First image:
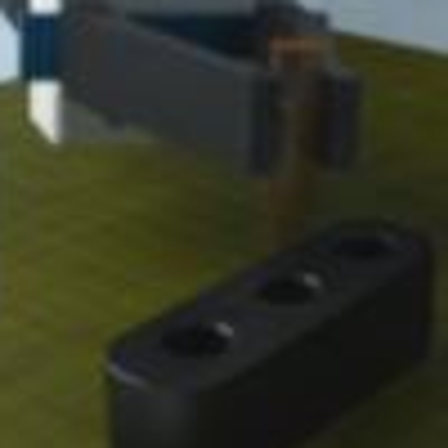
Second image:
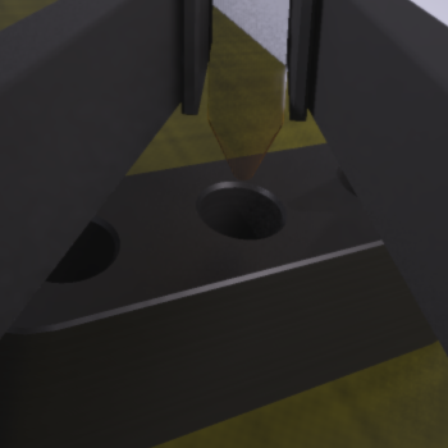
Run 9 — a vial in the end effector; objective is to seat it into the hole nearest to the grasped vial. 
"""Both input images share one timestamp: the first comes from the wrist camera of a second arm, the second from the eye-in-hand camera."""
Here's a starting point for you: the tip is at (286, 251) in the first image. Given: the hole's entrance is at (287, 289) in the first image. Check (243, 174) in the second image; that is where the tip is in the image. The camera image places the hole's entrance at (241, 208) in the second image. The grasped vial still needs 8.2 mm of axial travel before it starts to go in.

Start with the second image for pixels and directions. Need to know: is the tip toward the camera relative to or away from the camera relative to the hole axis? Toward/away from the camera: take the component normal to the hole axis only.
Toward

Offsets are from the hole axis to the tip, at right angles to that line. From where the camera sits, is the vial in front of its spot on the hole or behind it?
in front

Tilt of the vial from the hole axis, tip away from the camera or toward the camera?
Away

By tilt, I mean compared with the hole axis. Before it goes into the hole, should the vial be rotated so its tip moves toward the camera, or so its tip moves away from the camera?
It should be rotated so its tip moves toward the camera.
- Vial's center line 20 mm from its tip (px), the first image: (291, 166)
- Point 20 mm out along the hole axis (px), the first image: (287, 208)
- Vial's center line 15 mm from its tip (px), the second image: (246, 95)
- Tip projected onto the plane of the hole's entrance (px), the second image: (236, 217)
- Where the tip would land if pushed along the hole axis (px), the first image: (286, 284)
